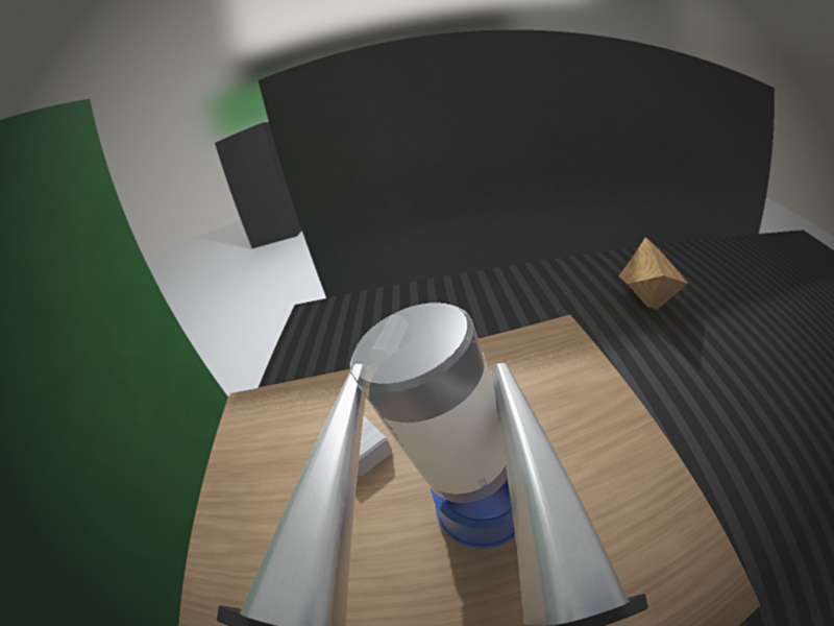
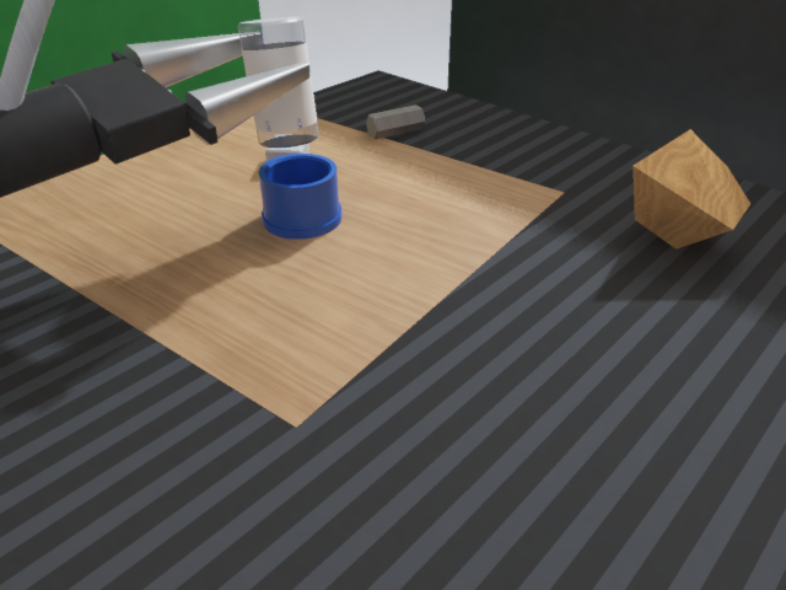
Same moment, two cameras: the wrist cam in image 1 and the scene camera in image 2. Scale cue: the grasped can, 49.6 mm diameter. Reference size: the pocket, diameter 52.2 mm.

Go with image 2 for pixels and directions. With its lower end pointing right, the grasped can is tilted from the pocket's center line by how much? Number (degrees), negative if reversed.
3
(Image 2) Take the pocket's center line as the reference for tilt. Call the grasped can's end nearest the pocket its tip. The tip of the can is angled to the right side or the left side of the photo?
It is angled to the right side.
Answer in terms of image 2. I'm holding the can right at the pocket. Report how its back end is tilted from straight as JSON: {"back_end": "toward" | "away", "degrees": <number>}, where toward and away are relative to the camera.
{"back_end": "away", "degrees": 11}
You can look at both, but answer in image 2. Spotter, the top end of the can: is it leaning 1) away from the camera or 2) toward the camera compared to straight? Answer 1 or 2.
1
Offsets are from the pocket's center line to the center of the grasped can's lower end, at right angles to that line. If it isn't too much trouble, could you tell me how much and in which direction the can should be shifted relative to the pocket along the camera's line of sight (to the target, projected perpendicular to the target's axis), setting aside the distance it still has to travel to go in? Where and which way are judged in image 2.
5.4 mm toward the camera
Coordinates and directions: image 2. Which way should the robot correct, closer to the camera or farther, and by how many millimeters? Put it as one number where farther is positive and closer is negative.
-5.4 mm
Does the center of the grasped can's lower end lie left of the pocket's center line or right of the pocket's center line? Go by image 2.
left
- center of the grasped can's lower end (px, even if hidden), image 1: (469, 464)
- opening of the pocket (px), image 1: (483, 478)
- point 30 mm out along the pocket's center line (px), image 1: (482, 455)
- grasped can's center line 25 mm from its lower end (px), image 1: (457, 440)
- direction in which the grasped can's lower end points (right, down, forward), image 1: [0.35, 0.80, 0.48]
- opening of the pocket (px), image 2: (297, 169)
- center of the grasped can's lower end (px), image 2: (289, 141)
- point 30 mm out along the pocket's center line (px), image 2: (294, 135)
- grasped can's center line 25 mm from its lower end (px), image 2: (284, 110)
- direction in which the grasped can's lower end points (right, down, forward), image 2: [0.09, 0.89, 0.44]
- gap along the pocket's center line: 23.4 mm
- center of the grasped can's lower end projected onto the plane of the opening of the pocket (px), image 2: (291, 167)
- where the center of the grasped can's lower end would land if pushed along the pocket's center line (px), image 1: (471, 481)
